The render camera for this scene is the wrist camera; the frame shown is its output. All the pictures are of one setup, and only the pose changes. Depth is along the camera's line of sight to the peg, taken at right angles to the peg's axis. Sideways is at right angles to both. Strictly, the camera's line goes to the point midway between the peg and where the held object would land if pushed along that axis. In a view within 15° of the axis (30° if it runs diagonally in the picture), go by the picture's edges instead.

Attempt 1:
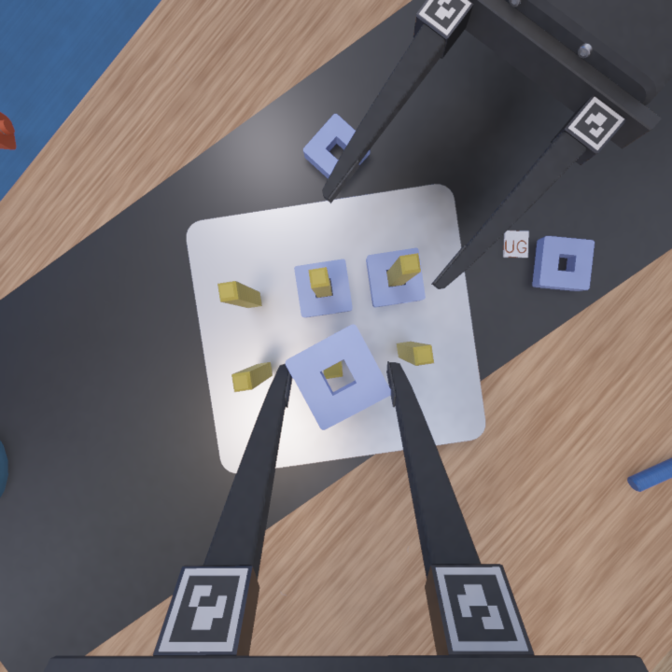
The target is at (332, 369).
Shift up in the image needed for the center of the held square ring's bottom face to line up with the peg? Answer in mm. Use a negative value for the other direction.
0

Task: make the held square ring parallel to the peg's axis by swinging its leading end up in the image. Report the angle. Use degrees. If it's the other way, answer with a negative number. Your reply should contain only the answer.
0

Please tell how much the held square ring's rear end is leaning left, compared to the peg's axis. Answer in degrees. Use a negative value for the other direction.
0

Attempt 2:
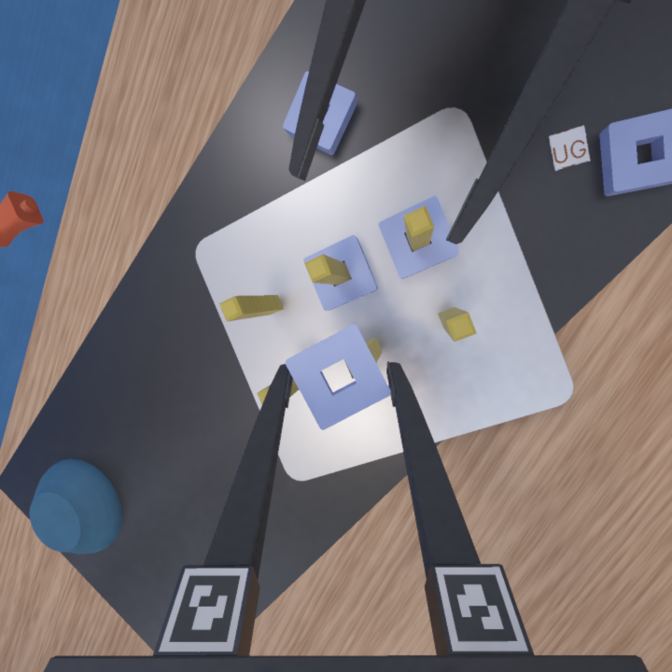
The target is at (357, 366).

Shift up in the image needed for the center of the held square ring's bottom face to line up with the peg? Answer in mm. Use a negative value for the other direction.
+3

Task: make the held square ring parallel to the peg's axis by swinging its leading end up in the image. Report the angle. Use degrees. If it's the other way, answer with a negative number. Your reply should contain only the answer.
+6

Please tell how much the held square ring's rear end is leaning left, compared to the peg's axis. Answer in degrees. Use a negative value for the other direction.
-12

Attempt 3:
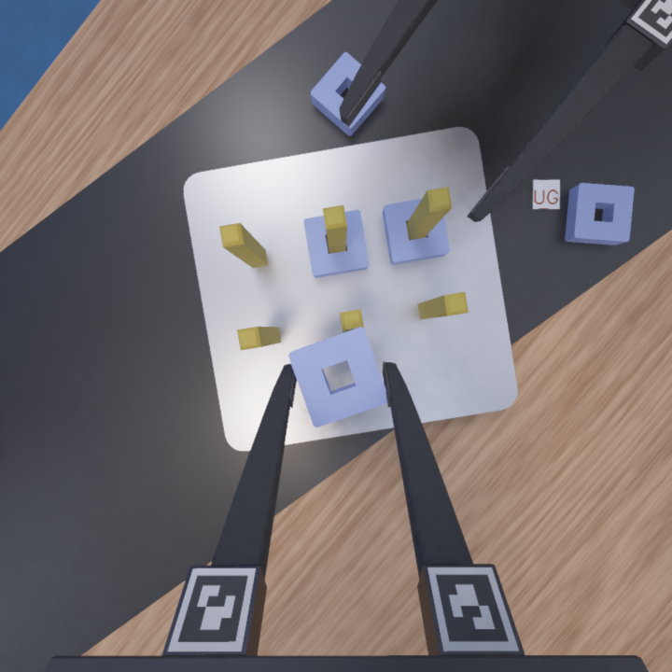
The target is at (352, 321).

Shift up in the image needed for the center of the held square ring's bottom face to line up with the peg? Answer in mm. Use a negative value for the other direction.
+23

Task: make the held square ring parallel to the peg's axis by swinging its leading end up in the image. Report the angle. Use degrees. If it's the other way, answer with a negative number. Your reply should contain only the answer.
0

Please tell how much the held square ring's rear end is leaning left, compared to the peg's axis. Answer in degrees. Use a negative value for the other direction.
0

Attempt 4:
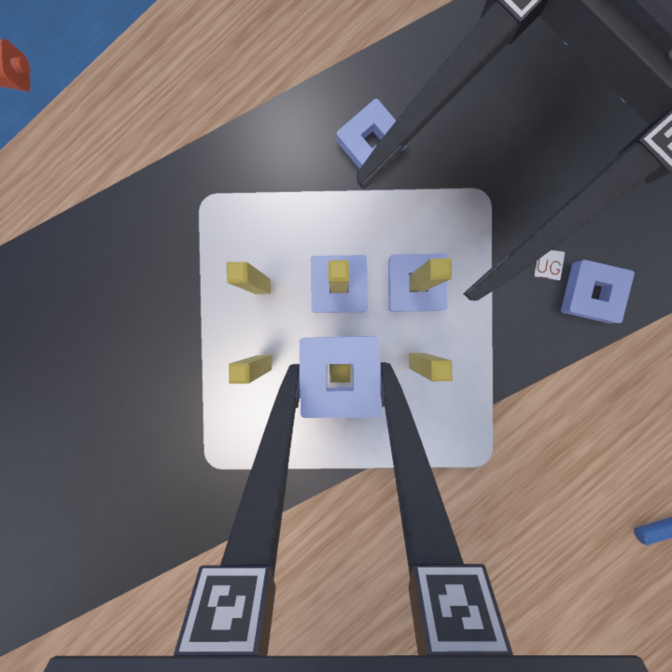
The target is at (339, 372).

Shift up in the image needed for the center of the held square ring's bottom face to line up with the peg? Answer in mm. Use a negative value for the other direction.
0

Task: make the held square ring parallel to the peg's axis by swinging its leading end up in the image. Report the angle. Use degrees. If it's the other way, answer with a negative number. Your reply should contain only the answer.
0

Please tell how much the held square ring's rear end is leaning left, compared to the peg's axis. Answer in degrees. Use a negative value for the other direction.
0

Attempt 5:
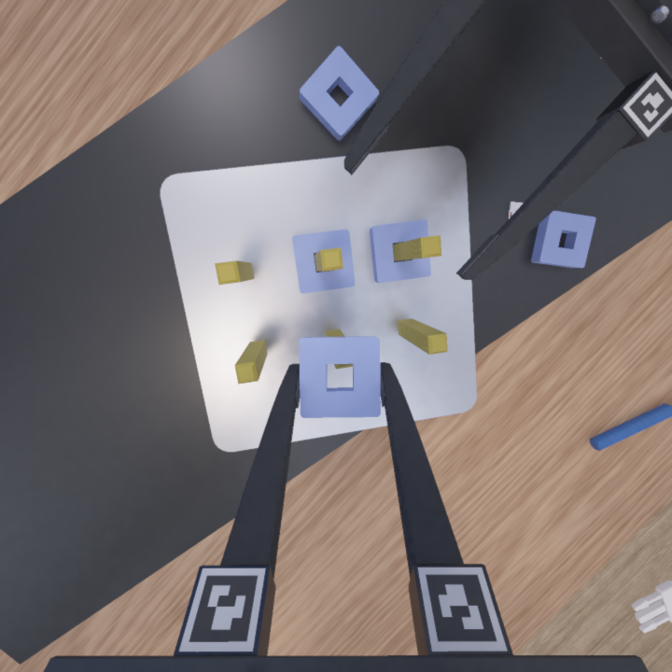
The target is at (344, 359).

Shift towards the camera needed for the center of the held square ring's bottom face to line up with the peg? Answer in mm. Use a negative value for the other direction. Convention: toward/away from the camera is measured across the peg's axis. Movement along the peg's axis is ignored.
+1

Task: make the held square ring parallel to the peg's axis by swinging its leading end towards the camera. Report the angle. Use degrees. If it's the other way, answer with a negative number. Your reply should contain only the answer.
+12

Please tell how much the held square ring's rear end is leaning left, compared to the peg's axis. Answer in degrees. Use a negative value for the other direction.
+2
